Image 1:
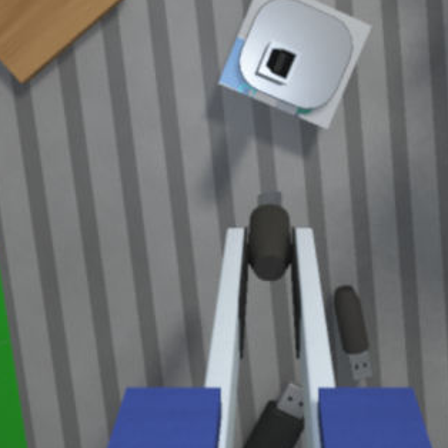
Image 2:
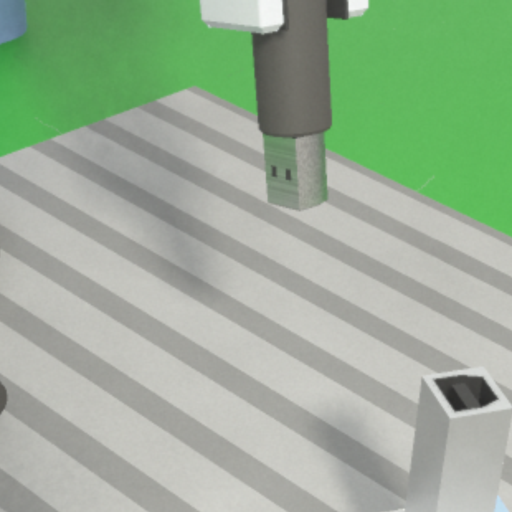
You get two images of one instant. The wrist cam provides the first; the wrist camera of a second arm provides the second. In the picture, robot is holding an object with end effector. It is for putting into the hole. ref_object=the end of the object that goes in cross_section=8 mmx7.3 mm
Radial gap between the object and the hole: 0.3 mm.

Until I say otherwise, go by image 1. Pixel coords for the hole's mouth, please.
(279, 62)
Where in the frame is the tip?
(269, 203)
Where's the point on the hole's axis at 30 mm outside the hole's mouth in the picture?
(290, 56)
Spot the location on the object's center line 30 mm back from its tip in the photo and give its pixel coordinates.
(269, 251)
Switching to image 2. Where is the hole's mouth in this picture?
(467, 391)
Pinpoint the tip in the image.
(300, 202)
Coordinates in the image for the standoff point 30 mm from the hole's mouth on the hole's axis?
(494, 215)
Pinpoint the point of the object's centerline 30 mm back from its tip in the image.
(288, 13)
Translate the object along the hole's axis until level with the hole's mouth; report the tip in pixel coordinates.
(297, 260)
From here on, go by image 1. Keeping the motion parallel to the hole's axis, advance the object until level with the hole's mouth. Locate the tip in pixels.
(267, 196)
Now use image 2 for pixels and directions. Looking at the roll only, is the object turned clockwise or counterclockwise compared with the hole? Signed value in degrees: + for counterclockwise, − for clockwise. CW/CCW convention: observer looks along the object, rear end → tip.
+23
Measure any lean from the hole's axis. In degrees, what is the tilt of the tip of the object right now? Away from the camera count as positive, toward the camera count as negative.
-13°
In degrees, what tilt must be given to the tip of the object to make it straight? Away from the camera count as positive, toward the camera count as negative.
+13°
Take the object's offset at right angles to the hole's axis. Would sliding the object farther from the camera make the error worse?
Yes
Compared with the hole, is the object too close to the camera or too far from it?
Too far
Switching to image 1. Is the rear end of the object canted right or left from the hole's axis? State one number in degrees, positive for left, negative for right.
+4
